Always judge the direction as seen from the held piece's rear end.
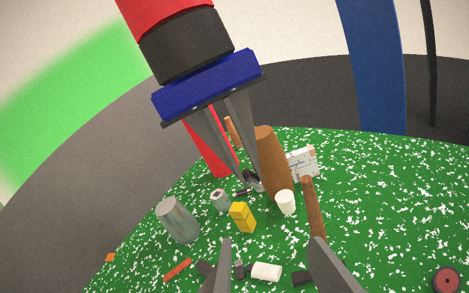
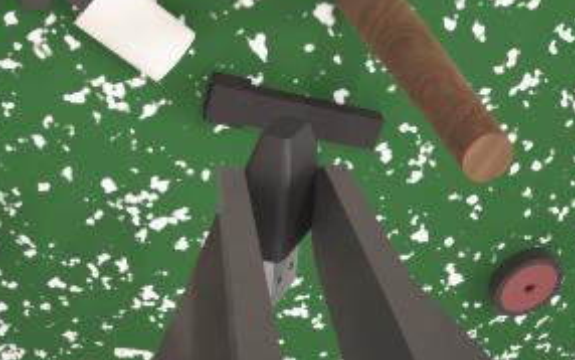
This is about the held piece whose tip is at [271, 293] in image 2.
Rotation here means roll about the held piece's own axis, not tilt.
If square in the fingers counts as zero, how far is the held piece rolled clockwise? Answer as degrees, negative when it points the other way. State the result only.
+32
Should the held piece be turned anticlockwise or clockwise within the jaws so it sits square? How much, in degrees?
32° anticlockwise
